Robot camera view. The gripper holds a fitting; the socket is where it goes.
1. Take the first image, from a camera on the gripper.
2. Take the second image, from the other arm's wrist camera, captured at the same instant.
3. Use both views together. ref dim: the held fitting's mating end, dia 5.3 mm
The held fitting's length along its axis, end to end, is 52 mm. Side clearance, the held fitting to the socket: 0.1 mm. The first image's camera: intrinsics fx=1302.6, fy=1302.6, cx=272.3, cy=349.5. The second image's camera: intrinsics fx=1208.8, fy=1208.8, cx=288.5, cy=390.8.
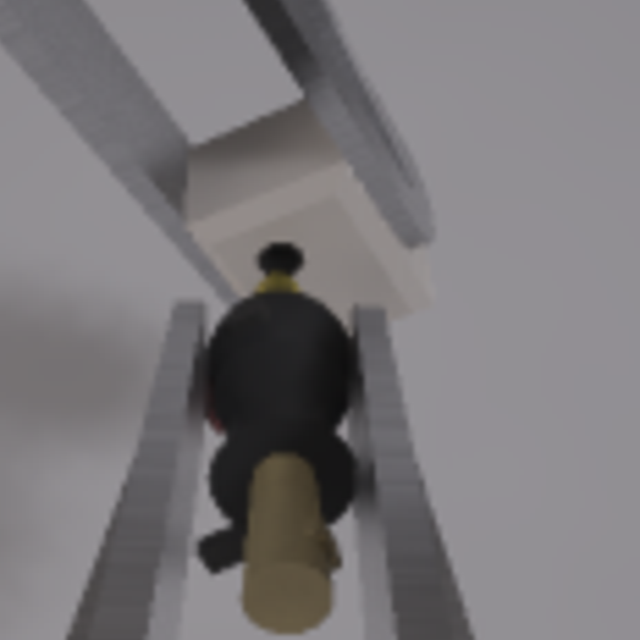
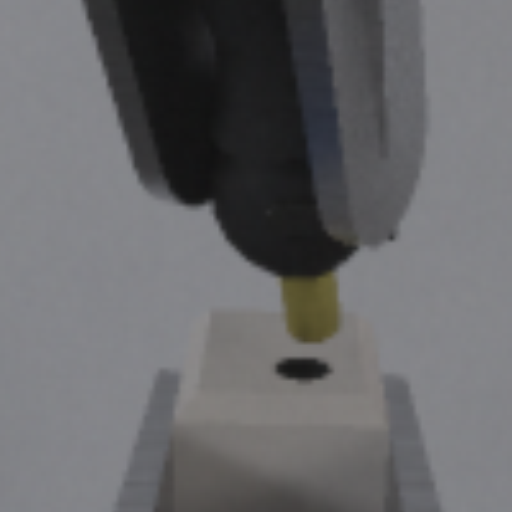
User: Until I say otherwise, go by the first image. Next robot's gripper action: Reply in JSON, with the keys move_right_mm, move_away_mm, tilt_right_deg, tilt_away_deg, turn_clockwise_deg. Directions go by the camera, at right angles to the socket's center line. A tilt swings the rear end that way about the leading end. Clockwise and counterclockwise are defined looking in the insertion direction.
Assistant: {"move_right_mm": 0.4, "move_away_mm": -1.3, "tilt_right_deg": 0, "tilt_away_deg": 18, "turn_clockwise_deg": 0}
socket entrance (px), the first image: (280, 260)
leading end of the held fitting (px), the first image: (277, 293)
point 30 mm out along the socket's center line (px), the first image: (287, 471)
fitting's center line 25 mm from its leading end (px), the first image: (281, 414)
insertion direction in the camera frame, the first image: [-0.02, -0.74, 0.67]
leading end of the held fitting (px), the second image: (313, 326)
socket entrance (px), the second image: (302, 368)
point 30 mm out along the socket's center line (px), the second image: (312, 51)
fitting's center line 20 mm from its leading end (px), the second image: (290, 142)
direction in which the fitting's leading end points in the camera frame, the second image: [0.11, 0.76, 0.64]
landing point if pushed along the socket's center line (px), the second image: (312, 364)
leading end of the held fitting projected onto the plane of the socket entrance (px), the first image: (276, 268)
